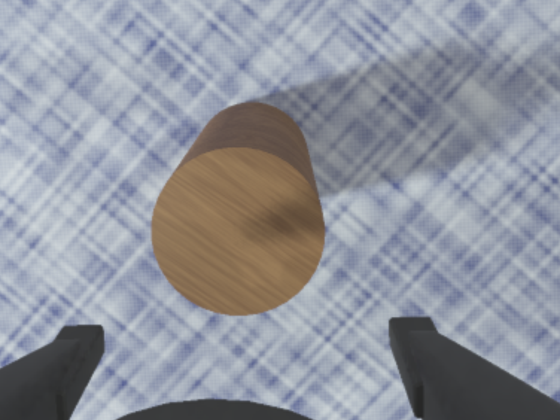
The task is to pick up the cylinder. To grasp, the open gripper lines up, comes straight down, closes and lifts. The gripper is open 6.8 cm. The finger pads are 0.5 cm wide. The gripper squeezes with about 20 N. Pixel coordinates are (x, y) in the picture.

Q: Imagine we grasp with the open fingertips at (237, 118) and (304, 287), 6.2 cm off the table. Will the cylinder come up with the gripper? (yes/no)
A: yes
